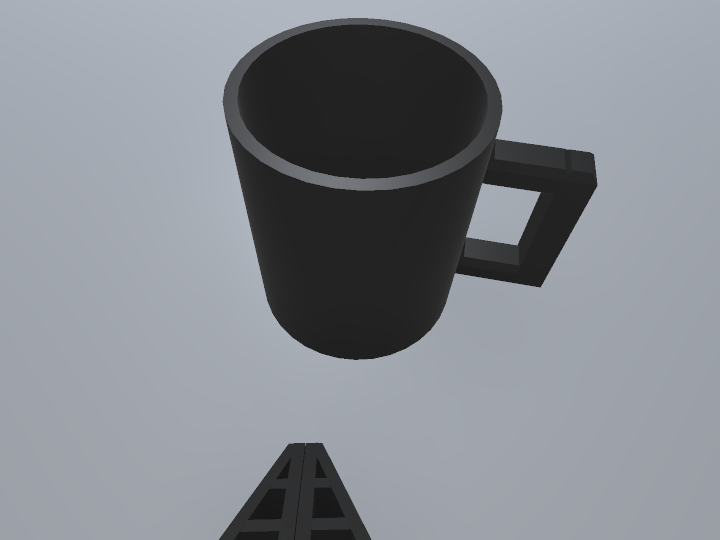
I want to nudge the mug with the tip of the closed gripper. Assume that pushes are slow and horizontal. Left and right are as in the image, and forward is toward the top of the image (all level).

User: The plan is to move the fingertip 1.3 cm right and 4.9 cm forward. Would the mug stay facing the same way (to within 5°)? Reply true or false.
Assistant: true

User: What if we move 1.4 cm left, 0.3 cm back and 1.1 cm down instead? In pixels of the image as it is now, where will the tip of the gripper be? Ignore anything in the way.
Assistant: (256, 485)

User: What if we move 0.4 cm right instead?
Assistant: (321, 462)

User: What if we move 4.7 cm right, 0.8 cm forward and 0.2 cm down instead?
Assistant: (473, 435)
